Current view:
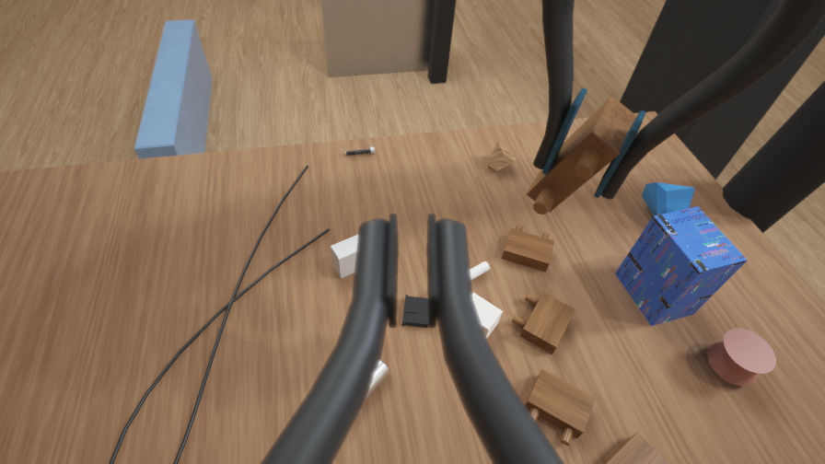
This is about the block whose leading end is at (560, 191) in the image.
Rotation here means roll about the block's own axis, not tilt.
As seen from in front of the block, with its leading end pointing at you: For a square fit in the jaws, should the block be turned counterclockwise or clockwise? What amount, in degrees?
18 degrees counterclockwise

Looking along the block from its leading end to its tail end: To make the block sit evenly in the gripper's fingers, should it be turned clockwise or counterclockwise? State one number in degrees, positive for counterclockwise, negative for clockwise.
18
